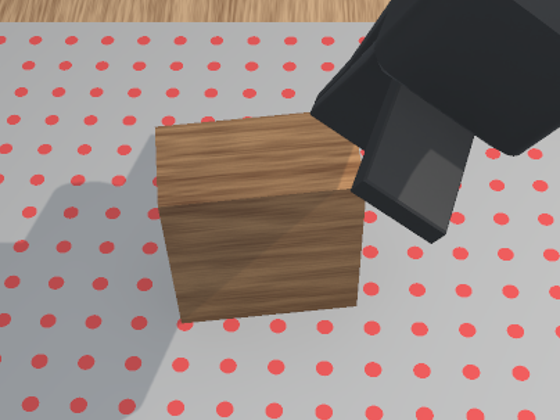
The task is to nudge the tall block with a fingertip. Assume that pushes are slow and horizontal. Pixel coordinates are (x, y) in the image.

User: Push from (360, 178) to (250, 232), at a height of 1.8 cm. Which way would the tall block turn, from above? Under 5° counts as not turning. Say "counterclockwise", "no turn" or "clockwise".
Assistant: no turn
